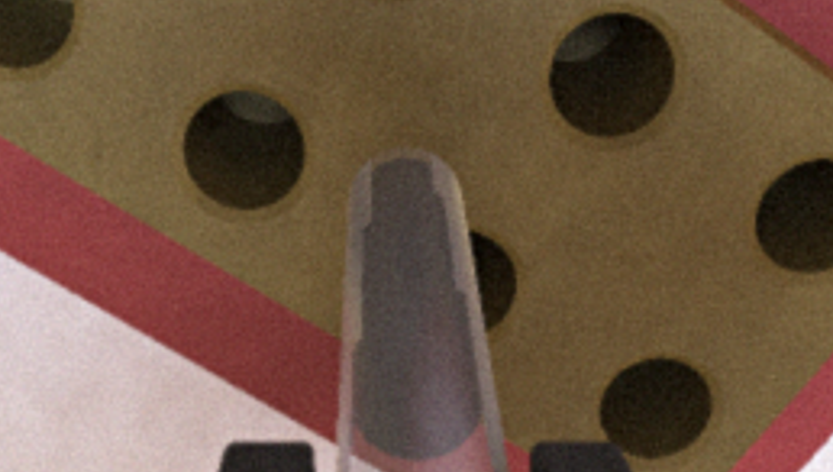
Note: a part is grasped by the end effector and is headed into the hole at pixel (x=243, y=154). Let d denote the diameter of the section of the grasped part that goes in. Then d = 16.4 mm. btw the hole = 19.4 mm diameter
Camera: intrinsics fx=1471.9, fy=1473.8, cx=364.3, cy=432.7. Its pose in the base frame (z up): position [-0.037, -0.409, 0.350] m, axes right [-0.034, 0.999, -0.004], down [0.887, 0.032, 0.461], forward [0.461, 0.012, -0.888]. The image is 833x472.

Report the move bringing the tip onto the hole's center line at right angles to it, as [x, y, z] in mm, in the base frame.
[0.8, -25.0, 0.0]

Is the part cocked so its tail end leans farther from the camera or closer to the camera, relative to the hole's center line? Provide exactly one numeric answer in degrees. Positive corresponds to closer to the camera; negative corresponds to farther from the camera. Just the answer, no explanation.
0

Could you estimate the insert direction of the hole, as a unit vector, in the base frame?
[0.00, 0.00, -1.00]

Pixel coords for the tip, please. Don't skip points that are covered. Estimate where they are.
(404, 201)

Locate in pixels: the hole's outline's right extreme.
(304, 161)

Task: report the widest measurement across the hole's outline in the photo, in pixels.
124 px

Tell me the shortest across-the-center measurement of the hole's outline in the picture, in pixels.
118 px

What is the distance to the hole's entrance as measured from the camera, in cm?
23.6 cm

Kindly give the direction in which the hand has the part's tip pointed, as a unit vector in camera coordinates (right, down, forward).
[0.00, -0.46, 0.89]

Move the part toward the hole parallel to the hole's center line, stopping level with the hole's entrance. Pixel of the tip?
(402, 155)

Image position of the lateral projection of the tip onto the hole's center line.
(231, 200)

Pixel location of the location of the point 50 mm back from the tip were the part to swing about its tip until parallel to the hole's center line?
(413, 342)

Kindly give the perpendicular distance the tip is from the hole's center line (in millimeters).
25 mm
